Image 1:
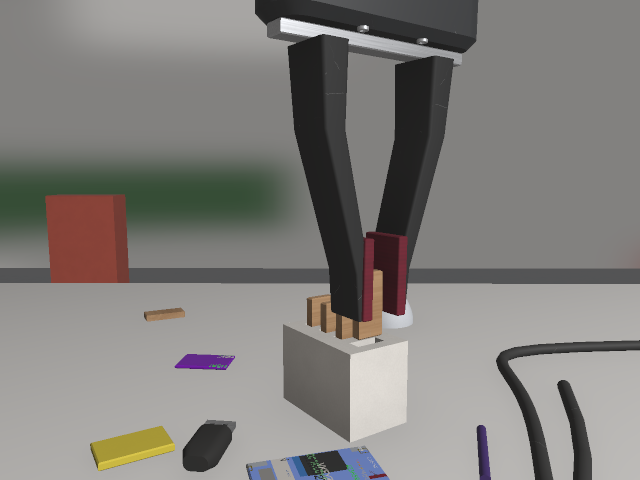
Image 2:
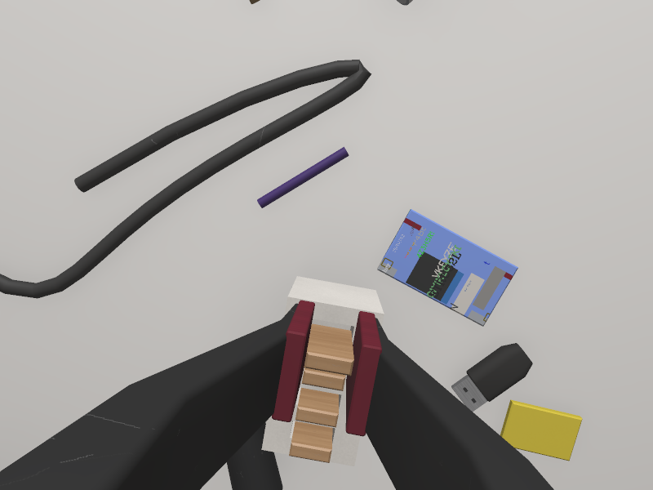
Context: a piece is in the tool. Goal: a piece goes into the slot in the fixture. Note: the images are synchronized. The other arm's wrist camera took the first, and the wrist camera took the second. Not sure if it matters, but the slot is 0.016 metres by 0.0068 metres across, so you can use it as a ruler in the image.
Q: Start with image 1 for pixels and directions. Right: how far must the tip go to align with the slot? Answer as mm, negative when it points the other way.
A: -0.2
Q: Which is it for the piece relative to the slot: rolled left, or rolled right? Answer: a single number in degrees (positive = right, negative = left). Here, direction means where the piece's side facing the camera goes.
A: 0
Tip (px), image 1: (367, 336)
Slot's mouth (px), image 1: (366, 341)
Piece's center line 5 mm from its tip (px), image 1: (367, 326)
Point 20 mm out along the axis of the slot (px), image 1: (367, 301)
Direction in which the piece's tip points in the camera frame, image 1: [0.01, 0.99, 0.13]
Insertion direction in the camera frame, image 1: [0.00, 0.99, 0.13]
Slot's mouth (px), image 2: (331, 331)
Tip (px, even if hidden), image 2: (330, 333)
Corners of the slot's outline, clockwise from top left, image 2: (310, 318), (354, 326), (351, 344), (307, 336)
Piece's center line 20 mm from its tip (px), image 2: (329, 351)
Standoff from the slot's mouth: 2.6 mm
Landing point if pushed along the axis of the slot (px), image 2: (330, 331)
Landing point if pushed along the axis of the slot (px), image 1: (367, 341)
